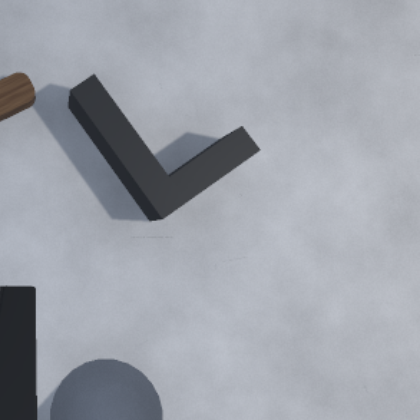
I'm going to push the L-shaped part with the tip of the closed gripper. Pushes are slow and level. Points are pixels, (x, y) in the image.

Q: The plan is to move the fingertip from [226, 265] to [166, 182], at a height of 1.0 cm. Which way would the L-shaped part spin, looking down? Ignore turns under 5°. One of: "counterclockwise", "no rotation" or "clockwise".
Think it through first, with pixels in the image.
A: In the image, it goes mostly up.
The center of mass is at [152, 157].
The push's line passes through the center of mass.
Pushing up, through the center of mass, slides it with almost no turn.
Answer: no rotation
